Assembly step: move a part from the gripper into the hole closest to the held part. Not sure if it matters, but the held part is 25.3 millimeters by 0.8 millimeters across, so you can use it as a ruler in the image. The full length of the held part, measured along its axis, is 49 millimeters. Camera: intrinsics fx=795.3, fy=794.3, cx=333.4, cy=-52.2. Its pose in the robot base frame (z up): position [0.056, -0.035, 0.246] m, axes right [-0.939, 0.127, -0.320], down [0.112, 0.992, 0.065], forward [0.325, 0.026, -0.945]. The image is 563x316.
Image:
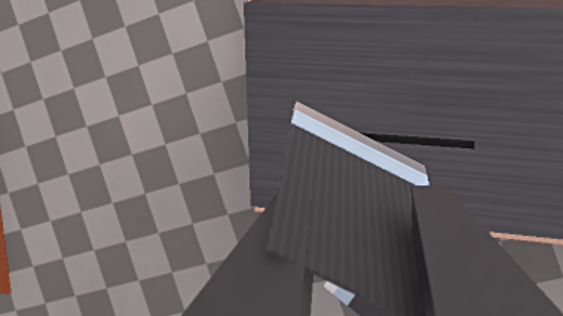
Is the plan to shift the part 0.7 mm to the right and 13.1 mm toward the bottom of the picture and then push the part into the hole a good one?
No. Tilt the part's tail end 18 degrees to the left and 5 degrees toward the top of the picture, pivoting on its tip. Turn it 30 degrees anticlockwise, as seen from its tail end. Then make that move, and push it straight in.

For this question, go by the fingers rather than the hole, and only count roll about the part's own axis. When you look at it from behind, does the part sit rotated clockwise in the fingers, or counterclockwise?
clockwise

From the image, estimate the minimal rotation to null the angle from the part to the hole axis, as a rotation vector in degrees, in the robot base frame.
[7, 17, 0]

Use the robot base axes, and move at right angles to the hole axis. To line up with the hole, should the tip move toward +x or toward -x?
+x

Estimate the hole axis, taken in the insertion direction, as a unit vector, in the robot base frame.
[0.00, 0.00, -1.00]
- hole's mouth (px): (414, 141)
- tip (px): (359, 135)
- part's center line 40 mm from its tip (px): (364, 257)
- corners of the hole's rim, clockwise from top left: (358, 133), (473, 142), (473, 149), (358, 140)
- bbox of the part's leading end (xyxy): [296, 102, 423, 168]
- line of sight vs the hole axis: 22 degrees
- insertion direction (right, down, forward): [0.32, -0.07, 0.95]
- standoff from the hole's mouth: 40.3 mm
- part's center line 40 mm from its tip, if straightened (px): (268, 226)
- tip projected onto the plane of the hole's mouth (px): (412, 83)
